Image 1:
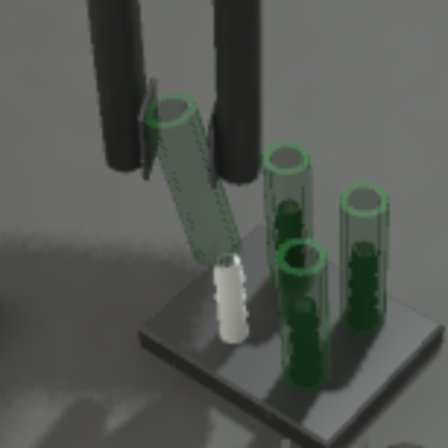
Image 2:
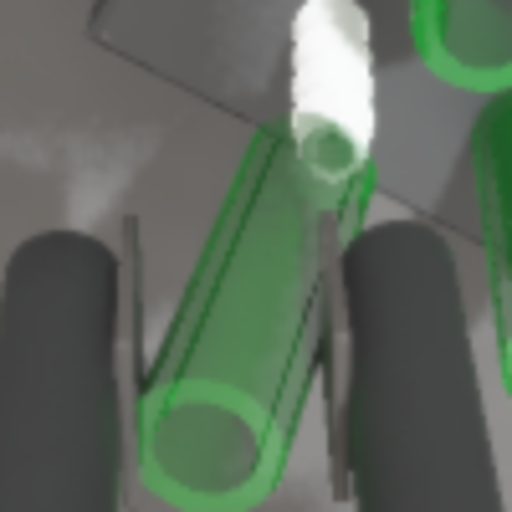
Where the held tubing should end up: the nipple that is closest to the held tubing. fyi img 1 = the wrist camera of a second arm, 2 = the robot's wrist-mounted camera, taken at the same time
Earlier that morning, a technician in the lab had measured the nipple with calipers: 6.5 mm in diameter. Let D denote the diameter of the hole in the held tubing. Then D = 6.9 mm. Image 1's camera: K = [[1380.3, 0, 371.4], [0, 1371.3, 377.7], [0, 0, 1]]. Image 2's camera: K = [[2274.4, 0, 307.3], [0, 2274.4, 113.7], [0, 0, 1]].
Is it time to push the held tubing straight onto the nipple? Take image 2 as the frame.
No. Tilt the held tubing's tail end 10° right, pivoting on its leading end. Shift the held tubing 1.8 mm right. Then slide it straight on.
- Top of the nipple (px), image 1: [227, 261]
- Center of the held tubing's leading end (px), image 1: [217, 249]
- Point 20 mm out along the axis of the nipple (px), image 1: [220, 191]
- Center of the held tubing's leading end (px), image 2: [310, 169]
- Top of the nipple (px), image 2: [333, 152]
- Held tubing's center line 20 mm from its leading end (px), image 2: [259, 304]
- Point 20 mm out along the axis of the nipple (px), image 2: [335, 285]
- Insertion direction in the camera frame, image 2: [0.00, -0.45, 0.89]
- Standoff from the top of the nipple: 3.2 mm
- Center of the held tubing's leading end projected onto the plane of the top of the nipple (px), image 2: [310, 150]
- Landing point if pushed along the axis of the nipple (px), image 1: [219, 260]

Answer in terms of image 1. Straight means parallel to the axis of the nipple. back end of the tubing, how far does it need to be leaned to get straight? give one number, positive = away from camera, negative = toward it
-2°
